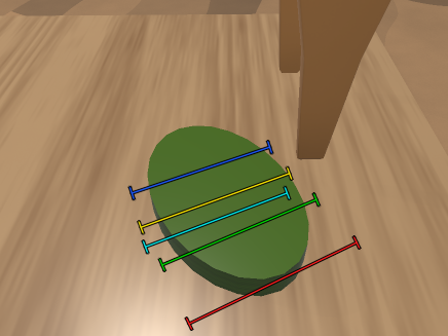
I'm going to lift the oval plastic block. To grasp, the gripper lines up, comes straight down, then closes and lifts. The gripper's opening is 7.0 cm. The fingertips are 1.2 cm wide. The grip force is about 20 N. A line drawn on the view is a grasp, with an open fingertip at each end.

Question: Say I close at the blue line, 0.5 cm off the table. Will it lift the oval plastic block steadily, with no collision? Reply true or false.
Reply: true
